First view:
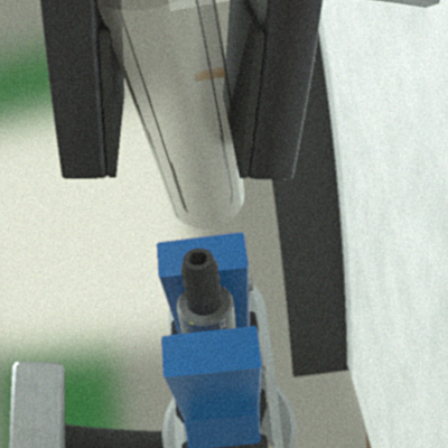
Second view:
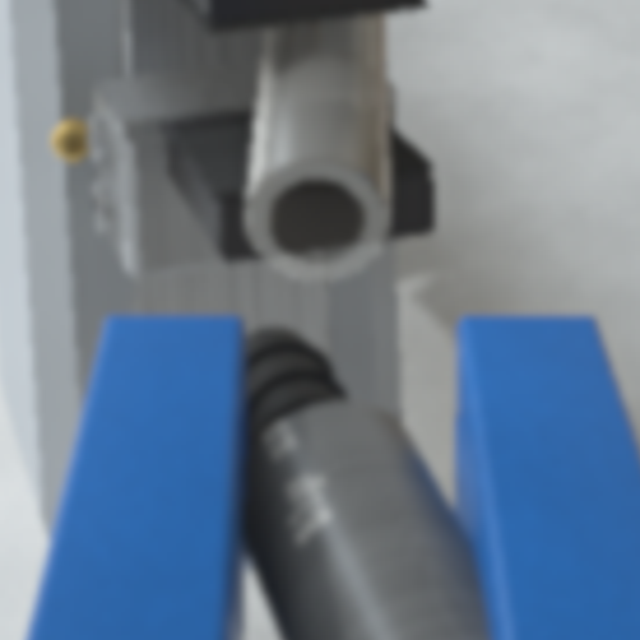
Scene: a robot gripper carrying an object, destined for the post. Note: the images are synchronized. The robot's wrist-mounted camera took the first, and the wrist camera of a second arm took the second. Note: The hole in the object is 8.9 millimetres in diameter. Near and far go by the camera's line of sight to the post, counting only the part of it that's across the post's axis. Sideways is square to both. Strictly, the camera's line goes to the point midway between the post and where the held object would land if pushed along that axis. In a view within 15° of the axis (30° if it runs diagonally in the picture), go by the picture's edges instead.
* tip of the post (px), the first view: (197, 258)
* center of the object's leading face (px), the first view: (207, 196)
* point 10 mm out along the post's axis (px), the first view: (192, 224)
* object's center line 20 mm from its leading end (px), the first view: (188, 120)
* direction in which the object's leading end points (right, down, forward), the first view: [0.21, 0.44, 0.87]
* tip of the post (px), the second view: (268, 365)
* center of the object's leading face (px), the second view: (317, 221)
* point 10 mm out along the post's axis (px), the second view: (235, 296)
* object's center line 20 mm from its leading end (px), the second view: (322, 109)
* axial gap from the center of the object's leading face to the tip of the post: 26 mm
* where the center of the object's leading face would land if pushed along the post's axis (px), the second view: (413, 384)
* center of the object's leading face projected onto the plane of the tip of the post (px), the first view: (219, 296)

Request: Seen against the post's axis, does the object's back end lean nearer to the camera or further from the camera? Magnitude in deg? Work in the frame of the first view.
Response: 18° nearer

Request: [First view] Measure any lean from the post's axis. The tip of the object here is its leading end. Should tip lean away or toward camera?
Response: toward

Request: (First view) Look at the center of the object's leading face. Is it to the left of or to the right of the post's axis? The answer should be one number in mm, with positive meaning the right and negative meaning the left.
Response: 3

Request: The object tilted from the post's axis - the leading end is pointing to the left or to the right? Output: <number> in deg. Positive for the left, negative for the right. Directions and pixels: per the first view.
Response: -4

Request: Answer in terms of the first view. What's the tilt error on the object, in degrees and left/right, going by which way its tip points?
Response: 4° right

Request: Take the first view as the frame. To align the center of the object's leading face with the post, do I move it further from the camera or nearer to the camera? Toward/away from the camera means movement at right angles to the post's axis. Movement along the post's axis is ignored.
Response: further

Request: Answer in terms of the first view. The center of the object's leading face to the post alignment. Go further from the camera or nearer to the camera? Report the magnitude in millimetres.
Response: 12 mm further
